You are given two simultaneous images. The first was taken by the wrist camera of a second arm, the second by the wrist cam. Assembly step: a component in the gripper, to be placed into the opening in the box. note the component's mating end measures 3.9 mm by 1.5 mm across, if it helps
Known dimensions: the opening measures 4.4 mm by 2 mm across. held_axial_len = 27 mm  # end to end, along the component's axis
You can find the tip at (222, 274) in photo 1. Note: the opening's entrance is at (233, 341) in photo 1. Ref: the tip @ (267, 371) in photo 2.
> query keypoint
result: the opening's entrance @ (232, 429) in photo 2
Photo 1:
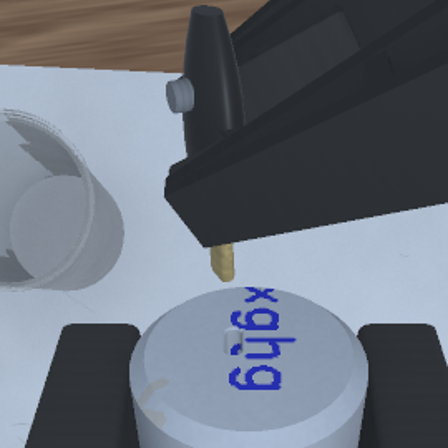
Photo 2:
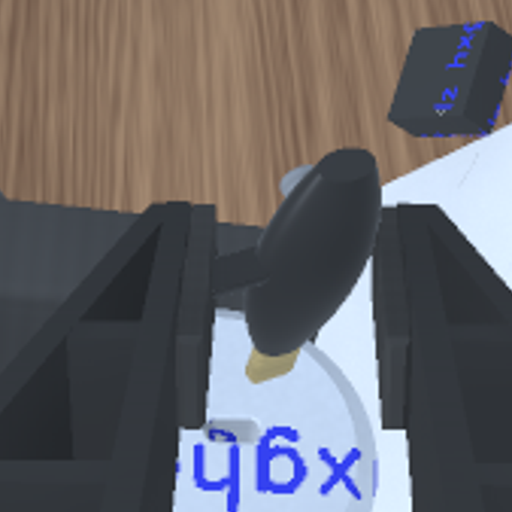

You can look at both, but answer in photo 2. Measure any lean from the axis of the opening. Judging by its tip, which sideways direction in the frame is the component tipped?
Left

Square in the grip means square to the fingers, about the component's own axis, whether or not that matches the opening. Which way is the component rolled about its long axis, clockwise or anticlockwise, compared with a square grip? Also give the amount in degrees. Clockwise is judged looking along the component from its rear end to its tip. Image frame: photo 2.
anticlockwise, 26°

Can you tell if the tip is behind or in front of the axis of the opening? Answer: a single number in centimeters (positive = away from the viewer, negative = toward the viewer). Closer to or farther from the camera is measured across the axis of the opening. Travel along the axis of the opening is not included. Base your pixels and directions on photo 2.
0.13

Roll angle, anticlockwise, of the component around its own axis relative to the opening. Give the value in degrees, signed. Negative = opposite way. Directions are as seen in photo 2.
25

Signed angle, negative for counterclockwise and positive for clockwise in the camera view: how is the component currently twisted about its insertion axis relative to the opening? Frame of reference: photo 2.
-25°

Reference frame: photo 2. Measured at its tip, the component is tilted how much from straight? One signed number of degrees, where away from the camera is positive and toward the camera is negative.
-2°
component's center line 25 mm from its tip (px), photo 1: (208, 32)
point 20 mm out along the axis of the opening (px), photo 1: (230, 188)
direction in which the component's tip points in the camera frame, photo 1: [0.03, 0.78, 0.63]
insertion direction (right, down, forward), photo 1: [0.00, 0.69, 0.73]
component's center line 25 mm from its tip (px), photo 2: (340, 181)
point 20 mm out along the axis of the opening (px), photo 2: (245, 301)
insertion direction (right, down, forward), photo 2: [-0.08, 0.59, 0.80]
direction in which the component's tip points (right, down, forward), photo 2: [-0.20, 0.60, 0.77]
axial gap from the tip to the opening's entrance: 0.77 cm
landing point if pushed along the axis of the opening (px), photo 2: (262, 417)
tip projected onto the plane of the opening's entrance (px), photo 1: (224, 327)

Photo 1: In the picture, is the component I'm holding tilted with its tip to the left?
No

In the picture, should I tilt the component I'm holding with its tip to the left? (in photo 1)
Yes
